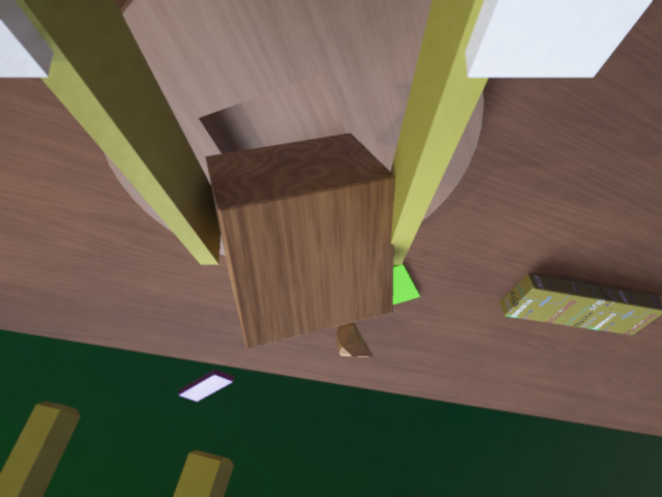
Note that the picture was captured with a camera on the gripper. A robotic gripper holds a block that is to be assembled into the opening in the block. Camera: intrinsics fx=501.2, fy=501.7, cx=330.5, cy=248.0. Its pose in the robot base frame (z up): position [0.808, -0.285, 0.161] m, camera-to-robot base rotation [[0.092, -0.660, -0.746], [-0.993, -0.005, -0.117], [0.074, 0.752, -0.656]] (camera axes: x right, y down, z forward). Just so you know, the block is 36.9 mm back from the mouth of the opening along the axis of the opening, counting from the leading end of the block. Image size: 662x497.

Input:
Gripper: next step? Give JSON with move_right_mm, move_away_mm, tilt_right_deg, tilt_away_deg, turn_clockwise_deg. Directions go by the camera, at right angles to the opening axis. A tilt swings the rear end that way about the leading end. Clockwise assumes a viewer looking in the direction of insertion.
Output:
{"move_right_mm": -0.2, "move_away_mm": 4.3, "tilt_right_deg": -12, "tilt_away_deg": 17, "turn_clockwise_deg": -19}
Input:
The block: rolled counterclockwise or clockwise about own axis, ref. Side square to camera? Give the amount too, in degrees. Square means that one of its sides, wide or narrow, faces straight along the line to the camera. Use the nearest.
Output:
17.7 degrees clockwise
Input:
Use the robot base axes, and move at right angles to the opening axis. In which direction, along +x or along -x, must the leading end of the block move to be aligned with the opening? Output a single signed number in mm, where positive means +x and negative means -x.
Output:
-4.3
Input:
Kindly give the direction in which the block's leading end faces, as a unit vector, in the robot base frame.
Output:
[-0.30, 0.20, -0.93]
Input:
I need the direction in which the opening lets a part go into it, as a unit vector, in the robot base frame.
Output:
[0.00, 0.00, -1.00]
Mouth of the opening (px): [285, 147]
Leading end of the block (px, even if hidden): [287, 209]
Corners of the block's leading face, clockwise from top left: [206, 157], [348, 134], [353, 251], [231, 278]
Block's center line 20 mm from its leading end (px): [303, 240]
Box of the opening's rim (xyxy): [198, 73, 362, 206]
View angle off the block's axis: 29.3 degrees
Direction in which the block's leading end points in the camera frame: [-0.29, -0.50, 0.81]
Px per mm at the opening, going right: 2.7
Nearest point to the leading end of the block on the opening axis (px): [287, 218]
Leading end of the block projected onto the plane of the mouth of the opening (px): [285, 137]
